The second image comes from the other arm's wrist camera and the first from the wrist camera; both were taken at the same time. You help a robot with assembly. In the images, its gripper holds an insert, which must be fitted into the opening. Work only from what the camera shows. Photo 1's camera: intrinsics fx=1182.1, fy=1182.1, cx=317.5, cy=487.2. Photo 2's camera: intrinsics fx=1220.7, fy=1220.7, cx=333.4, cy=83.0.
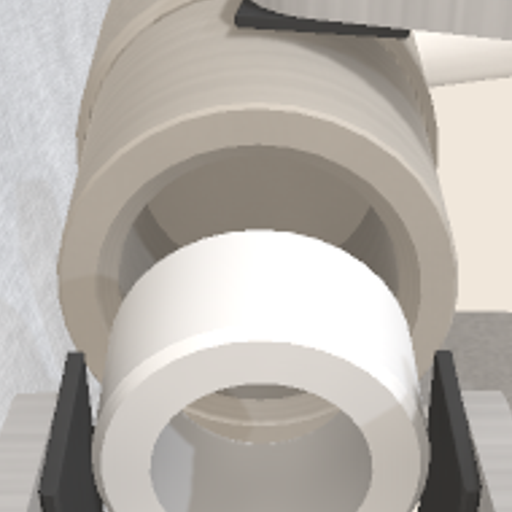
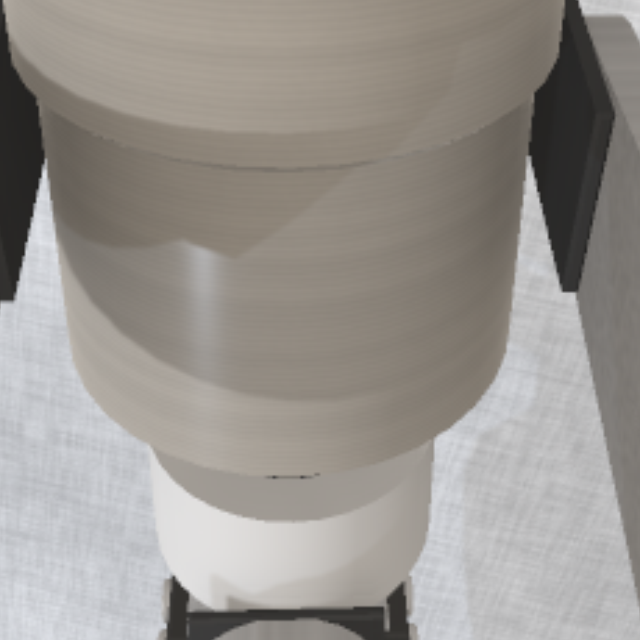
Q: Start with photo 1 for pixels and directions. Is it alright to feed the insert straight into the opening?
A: Yes. It's lined up and straight, so guide it straight in.
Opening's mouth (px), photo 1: (259, 298)
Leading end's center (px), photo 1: (261, 365)
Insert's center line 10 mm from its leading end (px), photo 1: (261, 435)
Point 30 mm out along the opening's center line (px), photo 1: (260, 502)
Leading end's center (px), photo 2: (291, 404)
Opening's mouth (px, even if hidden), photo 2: (290, 310)
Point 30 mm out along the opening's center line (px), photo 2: (292, 536)
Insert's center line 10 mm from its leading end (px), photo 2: (292, 478)
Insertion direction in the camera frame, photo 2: [0.01, -0.86, -0.50]
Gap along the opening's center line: 11 mm
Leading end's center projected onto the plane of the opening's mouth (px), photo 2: (290, 311)
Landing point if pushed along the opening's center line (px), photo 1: (260, 298)
